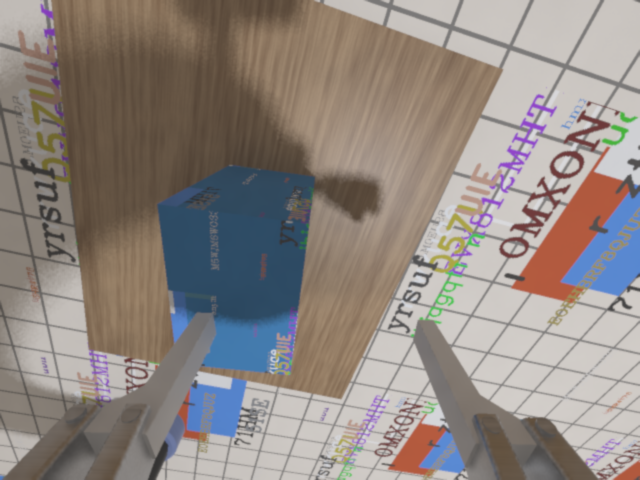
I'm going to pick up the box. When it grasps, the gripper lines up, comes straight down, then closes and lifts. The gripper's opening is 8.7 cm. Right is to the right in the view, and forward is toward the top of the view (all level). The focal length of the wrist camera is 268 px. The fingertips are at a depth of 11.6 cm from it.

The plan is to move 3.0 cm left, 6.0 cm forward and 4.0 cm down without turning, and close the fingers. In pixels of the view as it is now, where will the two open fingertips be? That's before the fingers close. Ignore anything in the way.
[162, 166] and [345, 172]

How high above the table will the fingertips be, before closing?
5.8 cm

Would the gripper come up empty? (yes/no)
yes

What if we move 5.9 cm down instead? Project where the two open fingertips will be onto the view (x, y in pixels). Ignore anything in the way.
[248, 257] and [385, 262]

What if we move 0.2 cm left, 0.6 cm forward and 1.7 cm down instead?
[221, 288] and [402, 294]

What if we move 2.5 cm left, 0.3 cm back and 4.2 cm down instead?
[198, 276] and [348, 281]

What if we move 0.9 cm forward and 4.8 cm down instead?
[242, 253] and [391, 258]

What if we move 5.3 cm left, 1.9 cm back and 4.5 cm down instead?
[160, 295] and [301, 299]

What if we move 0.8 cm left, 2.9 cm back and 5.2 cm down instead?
[238, 301] and [371, 305]

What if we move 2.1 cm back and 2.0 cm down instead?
[234, 328] and [397, 333]

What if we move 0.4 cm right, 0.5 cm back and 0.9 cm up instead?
[217, 348] and [429, 354]
